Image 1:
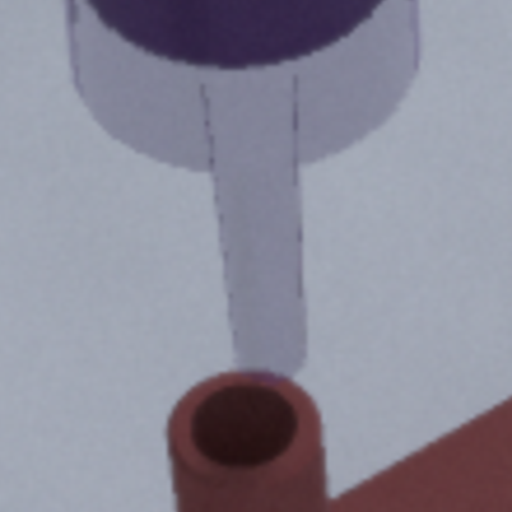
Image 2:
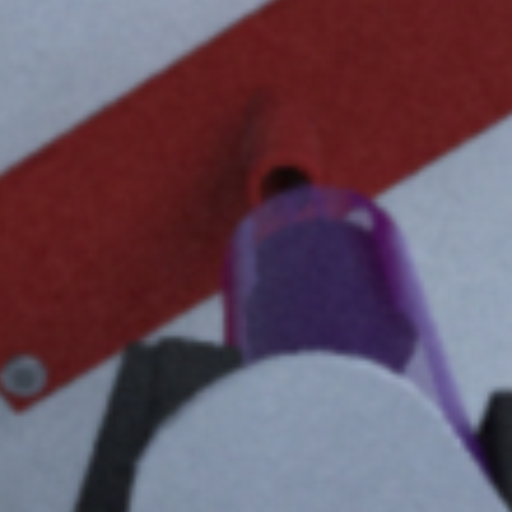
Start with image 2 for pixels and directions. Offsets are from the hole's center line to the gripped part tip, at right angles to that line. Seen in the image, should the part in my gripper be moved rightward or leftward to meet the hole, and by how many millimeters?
Leftward, 2 mm
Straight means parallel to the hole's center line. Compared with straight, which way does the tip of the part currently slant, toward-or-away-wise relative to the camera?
Away from the camera
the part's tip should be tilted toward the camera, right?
yes
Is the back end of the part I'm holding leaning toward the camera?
Yes.
